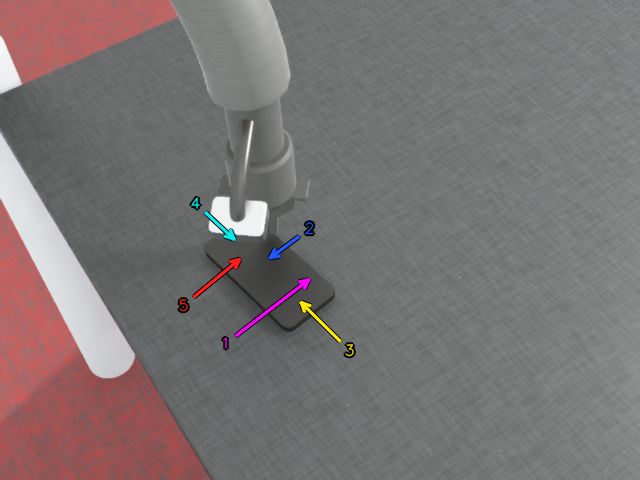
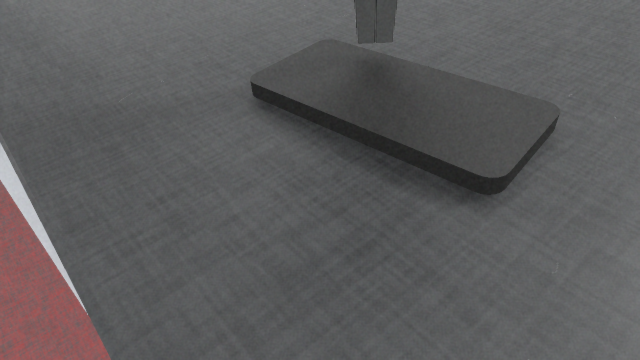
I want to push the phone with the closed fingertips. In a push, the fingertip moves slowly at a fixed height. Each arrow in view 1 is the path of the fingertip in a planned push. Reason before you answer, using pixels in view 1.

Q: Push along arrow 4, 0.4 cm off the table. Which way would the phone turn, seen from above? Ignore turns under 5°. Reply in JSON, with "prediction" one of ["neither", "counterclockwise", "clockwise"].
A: Center of mass: (268, 270)
Path: (205, 212) to (233, 238)
The line of the push goes through the center of mass.
That leaves almost no lever to turn it.
Answer: {"prediction": "neither"}
